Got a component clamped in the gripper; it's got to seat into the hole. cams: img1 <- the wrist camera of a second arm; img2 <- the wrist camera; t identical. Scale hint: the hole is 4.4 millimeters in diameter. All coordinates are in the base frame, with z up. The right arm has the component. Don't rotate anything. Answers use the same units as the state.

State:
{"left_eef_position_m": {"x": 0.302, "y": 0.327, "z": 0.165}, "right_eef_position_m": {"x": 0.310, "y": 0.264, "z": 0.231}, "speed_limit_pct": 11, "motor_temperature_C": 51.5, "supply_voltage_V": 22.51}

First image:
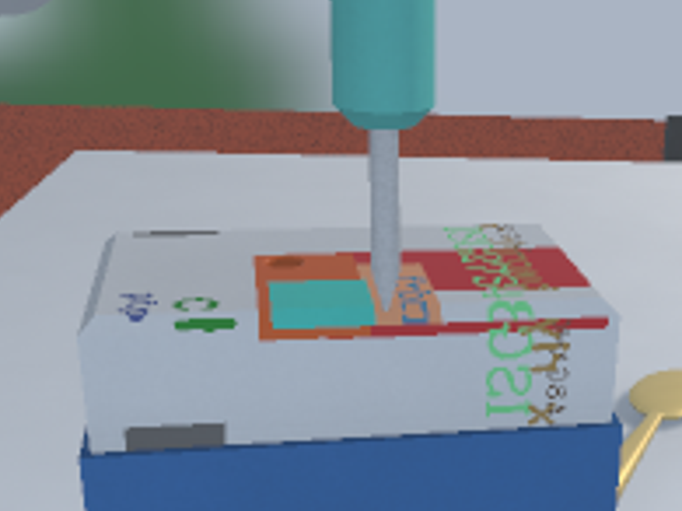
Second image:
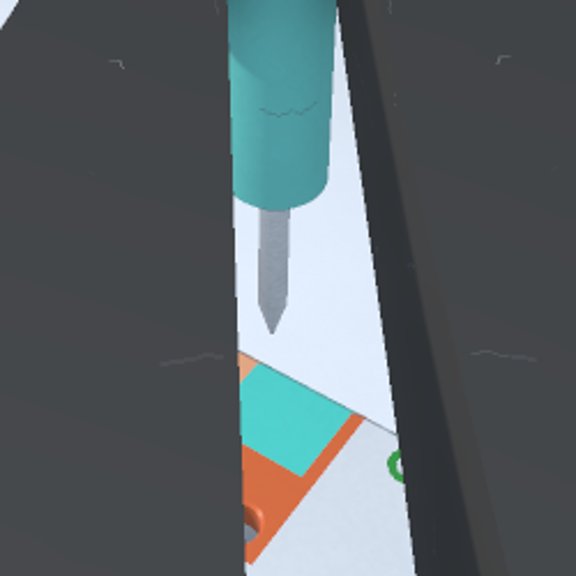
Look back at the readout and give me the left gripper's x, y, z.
{"x": 0.302, "y": 0.327, "z": 0.165}

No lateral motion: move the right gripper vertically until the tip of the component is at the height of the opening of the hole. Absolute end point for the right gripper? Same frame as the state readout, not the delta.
{"x": 0.310, "y": 0.264, "z": 0.230}

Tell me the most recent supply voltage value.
22.51 V
